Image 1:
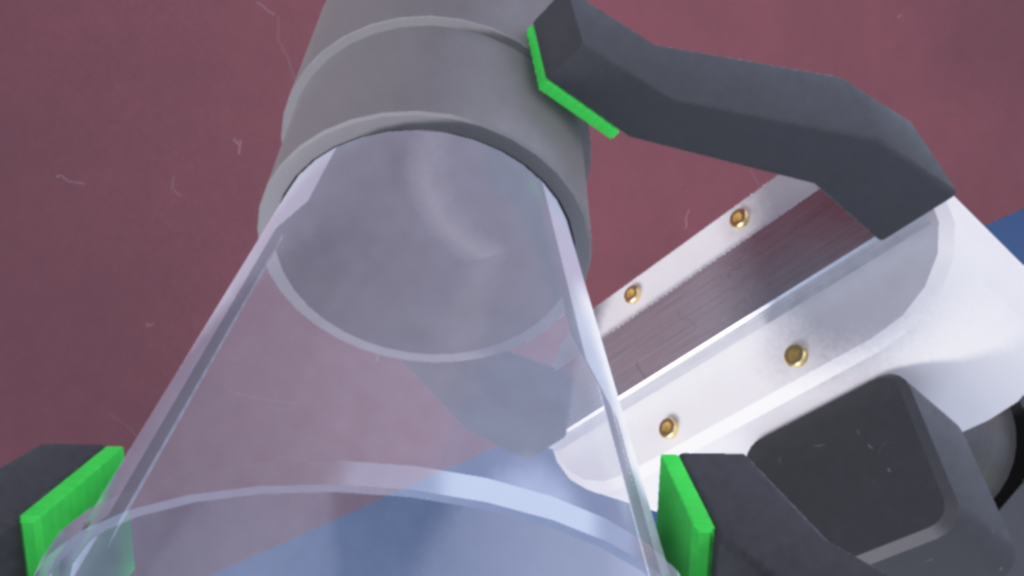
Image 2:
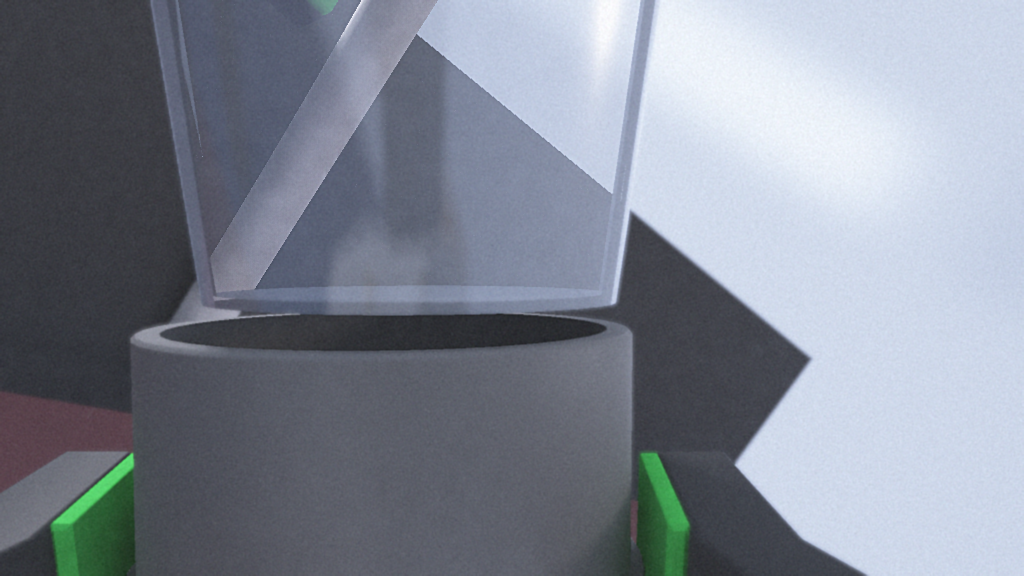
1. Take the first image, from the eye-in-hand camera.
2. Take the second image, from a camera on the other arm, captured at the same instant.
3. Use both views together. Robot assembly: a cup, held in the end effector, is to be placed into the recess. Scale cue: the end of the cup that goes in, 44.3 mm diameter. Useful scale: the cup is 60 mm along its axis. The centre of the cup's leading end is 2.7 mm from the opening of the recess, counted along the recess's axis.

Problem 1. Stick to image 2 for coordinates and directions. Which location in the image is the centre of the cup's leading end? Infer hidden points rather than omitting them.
[414, 300]

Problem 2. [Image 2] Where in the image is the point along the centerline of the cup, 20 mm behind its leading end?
[414, 118]

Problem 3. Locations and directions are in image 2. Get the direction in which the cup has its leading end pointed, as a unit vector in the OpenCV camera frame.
[0.00, 1.00, 0.05]

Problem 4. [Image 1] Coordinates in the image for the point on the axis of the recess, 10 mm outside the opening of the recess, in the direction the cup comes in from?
[420, 301]

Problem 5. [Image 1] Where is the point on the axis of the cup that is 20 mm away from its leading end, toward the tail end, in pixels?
[413, 354]

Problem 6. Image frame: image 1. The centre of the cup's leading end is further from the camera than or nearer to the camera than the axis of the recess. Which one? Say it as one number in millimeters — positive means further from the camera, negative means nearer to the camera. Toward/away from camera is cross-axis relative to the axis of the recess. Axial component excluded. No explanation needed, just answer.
-3

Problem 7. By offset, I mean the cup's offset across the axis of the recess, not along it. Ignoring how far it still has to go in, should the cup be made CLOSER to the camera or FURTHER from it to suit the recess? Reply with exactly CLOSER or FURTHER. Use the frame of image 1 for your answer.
FURTHER

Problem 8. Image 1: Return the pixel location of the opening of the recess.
[425, 256]

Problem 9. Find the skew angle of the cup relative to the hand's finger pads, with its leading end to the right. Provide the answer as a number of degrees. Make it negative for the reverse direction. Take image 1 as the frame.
0

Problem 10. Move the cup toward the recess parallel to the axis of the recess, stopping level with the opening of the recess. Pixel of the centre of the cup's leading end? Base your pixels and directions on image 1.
[427, 243]

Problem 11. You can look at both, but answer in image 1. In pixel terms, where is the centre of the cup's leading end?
[425, 254]

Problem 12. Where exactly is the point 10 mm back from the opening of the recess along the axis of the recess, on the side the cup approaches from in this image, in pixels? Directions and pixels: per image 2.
[391, 234]

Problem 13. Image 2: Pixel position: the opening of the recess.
[392, 326]

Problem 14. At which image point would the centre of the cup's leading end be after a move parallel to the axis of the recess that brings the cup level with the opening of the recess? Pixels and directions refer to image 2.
[415, 324]
